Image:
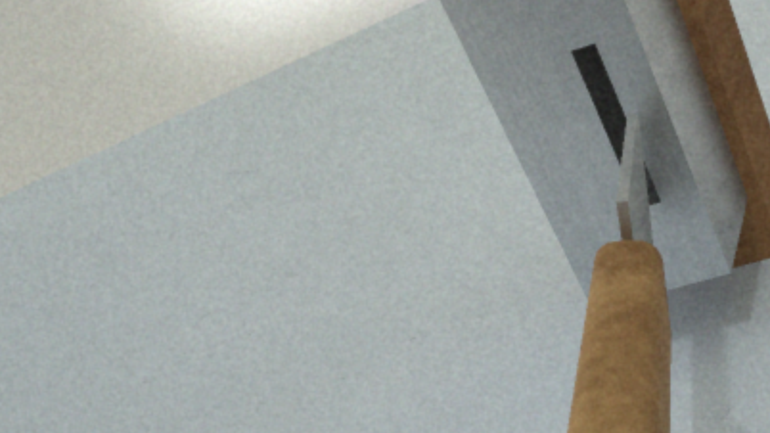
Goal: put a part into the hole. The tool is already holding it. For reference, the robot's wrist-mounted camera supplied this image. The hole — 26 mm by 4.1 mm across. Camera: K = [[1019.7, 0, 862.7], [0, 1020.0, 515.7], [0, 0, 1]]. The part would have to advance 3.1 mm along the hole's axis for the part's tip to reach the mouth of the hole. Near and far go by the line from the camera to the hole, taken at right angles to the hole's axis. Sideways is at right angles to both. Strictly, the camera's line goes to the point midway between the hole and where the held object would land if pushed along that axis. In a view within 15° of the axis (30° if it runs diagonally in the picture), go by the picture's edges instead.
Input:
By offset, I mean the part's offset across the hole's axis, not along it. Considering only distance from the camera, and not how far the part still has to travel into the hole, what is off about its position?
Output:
It is too far from the camera

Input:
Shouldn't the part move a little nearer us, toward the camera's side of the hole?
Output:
Yes

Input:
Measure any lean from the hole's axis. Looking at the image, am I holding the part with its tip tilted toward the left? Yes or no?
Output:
Yes

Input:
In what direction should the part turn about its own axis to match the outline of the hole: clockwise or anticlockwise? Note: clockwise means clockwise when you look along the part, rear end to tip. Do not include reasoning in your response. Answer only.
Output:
Anticlockwise

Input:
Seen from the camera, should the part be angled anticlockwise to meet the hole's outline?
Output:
Yes

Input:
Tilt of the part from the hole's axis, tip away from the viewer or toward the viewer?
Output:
Away

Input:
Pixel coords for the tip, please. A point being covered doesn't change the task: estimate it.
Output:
x=643, y=174

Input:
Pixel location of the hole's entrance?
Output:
x=618, y=130

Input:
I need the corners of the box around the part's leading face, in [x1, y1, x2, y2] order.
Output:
[635, 130, 650, 215]

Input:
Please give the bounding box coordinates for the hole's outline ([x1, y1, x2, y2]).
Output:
[570, 43, 661, 208]

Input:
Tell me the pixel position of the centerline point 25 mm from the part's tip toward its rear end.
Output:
x=638, y=231

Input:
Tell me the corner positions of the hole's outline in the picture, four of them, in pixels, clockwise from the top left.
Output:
x=570, y=50, x=595, y=43, x=661, y=202, x=638, y=208

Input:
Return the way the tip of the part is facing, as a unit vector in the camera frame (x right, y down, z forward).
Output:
[-0.15, -0.59, 0.79]

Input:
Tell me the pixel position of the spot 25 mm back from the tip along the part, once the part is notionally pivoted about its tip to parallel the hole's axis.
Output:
x=613, y=238

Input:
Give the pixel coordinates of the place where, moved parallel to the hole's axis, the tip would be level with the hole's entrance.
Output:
x=646, y=167
